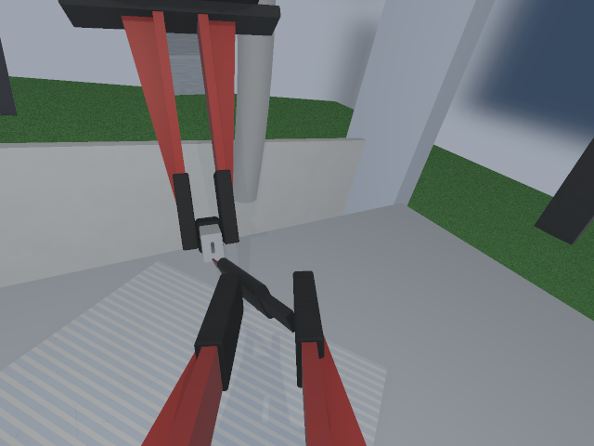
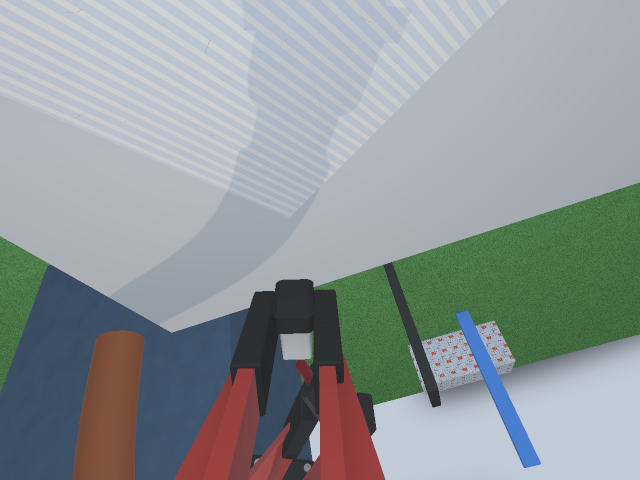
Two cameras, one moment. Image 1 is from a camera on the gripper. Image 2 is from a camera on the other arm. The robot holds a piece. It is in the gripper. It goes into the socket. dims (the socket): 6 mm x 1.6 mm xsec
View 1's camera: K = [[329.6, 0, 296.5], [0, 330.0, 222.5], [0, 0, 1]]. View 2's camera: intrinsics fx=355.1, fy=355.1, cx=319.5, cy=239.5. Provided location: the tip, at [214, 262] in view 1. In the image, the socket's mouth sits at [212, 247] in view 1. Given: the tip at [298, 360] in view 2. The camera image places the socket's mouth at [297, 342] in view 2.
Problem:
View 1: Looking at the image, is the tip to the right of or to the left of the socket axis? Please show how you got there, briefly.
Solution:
Tip at [214, 262], socket at [212, 247]
Gap along the axis ≈ 13.2 mm
Pushed straight in, it lands at [211, 251]
Its miss has a component of 1.9 px to the left
Scale that way ≈ 2.14 px/mm
Offset = 1.9 / 2.14 = 0.9 mm
=> Left

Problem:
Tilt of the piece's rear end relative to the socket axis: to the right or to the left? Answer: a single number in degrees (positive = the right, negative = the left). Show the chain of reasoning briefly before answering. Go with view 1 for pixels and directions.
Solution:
Tip at [214, 262]
50 mm back along its center line: [279, 311]
If it were straight, that would be at [232, 328]
The difference has a component of 50.5 px to the right
At about 3.15 px/mm, that's 50.5 / 3.15 = 16.0 mm
Its rear end leans asin(16.0 / 50) = 19° that way, so its tip points to the left
=> +19

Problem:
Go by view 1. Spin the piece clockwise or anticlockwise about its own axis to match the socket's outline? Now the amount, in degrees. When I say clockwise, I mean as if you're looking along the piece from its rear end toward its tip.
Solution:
Clockwise, 21°

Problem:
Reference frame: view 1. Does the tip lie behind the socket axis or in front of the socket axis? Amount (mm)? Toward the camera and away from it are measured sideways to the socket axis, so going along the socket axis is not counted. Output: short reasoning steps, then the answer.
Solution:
View 1: tip at [214, 262], socket at [212, 247]
View 2: tip at [298, 360], socket at [297, 342]
Let g be the gap along the axis, d the offset away from view 1's camera, and s the offset to the right in view 1
s ≈ -0.9 mm
In view 1 it looks 6.7 mm out along the axis: 0.39 g + 0.92 d + 0.01 s = 6.7
In view 2 it looks 6.6 mm out along the axis: 0.62 g - 0.77 d + 0.19 s = 6.6
Solving: g = 13.1 mm, d = 1.7 mm
=> Behind, 1.7 mm

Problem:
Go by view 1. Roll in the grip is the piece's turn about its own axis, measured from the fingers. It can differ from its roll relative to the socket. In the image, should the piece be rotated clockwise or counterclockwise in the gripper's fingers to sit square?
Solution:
clockwise

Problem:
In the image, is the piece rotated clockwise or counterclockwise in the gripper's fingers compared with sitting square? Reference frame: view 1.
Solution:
counterclockwise

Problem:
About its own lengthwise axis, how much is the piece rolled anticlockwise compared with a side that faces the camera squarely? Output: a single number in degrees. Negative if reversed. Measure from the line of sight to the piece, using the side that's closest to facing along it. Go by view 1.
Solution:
-18
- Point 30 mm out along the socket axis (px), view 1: [220, 275]
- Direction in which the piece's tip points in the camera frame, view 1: [-0.62, -0.23, 0.75]
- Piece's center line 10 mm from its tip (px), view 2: [307, 374]
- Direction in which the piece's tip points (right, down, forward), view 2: [-0.34, -0.76, -0.55]
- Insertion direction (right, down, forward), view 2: [-0.02, -0.81, -0.59]
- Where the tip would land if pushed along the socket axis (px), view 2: [296, 338]

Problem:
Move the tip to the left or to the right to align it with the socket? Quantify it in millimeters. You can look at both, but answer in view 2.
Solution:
Right, 0.4 mm

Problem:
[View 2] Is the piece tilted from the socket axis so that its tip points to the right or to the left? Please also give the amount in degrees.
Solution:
Left, 19°

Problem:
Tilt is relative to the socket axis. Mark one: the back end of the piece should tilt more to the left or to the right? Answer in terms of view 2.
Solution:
left

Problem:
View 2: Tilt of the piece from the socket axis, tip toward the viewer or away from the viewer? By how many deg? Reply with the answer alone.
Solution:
Away, 3°

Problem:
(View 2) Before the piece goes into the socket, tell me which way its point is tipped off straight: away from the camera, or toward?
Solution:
Away
